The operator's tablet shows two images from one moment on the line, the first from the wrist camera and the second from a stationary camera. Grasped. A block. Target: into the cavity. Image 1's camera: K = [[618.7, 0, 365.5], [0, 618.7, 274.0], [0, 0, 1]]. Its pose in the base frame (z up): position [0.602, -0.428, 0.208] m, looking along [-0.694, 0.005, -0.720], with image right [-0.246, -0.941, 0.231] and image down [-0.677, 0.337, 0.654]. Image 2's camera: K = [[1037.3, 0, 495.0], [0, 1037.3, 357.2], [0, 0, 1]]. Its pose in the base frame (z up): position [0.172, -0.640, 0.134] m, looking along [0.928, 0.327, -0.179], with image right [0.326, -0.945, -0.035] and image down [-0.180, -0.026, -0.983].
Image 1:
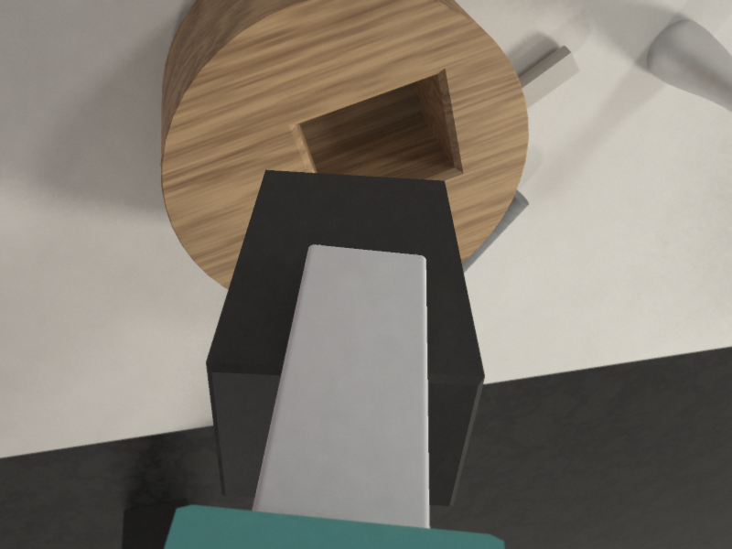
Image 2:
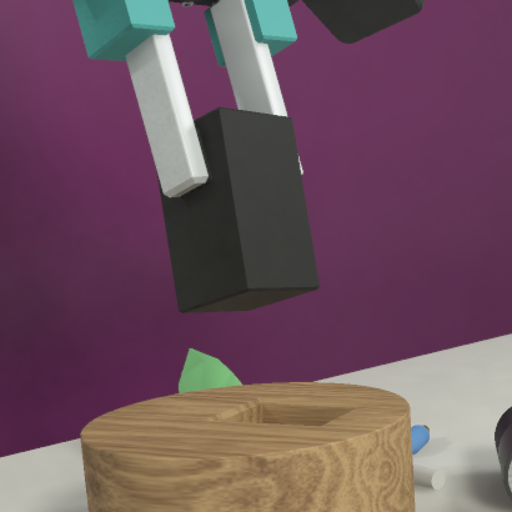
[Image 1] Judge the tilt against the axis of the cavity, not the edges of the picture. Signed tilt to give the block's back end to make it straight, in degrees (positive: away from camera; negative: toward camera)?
+11°
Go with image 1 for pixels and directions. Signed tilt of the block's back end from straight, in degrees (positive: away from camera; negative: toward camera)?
-11°
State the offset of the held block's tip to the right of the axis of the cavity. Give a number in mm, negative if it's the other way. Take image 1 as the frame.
-16.3
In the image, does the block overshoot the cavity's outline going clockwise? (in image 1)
Yes.
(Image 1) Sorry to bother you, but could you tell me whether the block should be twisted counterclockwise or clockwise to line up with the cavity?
Counterclockwise
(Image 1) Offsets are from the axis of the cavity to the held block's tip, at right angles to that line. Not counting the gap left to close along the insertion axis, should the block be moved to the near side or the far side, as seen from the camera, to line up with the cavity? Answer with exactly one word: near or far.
far
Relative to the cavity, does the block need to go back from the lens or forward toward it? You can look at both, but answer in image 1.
Back from the lens, 7.7 mm.
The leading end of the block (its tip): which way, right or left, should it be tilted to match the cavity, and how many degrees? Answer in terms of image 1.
Left, 11°
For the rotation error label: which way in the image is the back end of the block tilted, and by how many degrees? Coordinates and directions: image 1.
Left, 11°
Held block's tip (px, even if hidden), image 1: [352, 232]
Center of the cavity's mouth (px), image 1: [382, 150]
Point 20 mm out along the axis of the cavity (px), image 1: [399, 187]
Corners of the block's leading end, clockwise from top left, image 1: [270, 172], [439, 182], [424, 286], [273, 277]
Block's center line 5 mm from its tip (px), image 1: [351, 243]
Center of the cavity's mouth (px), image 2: [288, 410]
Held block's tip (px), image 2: [249, 301]
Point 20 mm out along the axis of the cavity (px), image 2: [284, 357]
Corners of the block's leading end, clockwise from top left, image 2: [182, 313], [248, 291], [316, 289], [250, 310]
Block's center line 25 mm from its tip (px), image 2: [238, 235]
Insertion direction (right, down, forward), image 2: [0.04, 0.98, 0.18]
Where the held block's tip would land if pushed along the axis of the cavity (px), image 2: [257, 405]
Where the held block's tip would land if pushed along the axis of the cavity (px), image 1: [323, 152]
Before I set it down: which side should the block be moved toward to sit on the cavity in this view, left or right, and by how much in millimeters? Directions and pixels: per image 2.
Right, 10.9 millimeters
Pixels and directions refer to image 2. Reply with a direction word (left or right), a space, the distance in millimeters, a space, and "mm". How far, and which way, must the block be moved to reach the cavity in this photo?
right 10.9 mm
